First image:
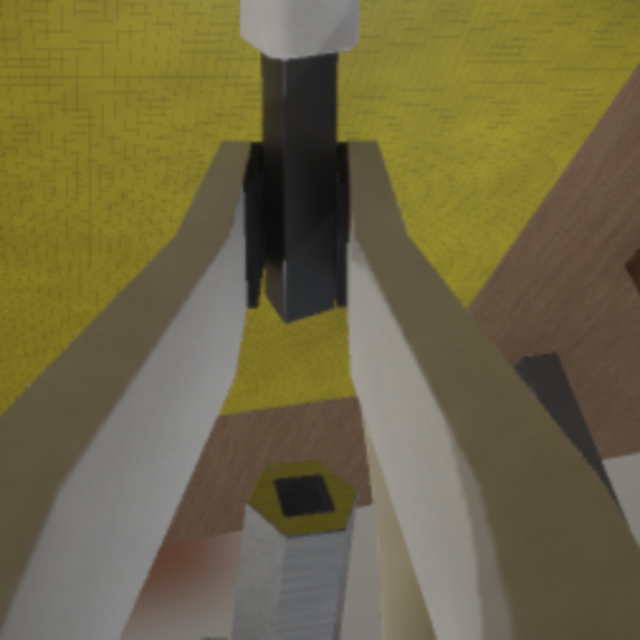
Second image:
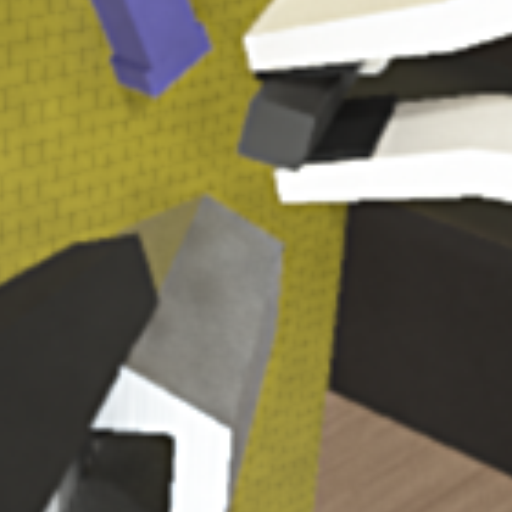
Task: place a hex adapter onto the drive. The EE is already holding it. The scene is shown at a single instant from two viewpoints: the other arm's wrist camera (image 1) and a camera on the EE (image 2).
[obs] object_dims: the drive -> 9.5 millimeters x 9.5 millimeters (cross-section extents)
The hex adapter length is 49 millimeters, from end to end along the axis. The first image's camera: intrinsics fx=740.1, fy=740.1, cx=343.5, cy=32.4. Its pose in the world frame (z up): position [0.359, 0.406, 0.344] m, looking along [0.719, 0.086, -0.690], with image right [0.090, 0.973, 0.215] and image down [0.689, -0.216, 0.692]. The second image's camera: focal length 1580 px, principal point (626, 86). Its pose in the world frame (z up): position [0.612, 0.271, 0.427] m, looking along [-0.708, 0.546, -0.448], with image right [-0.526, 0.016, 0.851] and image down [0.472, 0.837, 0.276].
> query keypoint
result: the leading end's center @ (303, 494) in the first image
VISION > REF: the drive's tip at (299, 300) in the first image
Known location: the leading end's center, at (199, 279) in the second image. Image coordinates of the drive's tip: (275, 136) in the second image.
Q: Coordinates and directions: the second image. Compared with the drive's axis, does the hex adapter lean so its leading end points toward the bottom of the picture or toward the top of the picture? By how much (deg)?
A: 7° down
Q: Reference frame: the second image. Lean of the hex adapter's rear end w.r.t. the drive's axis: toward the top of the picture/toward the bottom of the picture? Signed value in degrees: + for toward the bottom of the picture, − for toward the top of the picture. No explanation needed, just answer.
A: -7
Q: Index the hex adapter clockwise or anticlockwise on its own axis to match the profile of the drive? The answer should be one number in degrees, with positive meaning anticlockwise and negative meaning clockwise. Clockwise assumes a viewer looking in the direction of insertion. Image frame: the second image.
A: -11
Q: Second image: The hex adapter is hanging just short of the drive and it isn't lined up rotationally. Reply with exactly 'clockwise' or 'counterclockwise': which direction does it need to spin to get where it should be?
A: clockwise
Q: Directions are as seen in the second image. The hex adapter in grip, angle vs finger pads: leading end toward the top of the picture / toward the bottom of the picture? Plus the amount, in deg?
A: 3° down
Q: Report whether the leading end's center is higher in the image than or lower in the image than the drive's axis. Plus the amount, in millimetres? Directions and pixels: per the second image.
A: 0.7 mm lower
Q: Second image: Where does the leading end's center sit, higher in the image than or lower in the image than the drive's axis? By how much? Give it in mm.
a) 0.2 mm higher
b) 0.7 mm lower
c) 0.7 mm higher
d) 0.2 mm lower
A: b
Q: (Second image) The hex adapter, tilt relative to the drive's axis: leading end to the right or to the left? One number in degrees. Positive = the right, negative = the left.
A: -10
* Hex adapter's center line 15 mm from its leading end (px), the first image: (295, 568)
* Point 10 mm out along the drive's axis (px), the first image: (299, 348)
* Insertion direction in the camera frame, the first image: [0.02, -0.96, -0.28]
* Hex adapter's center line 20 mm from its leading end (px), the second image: (171, 348)
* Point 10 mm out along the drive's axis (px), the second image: (256, 165)
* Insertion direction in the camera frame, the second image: [0.06, -0.37, 0.93]
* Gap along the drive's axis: 41.0 mm
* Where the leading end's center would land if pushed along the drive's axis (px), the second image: (288, 140)
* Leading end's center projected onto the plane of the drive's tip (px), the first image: (304, 306)
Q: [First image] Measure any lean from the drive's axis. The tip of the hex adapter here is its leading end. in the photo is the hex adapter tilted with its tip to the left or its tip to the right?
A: right
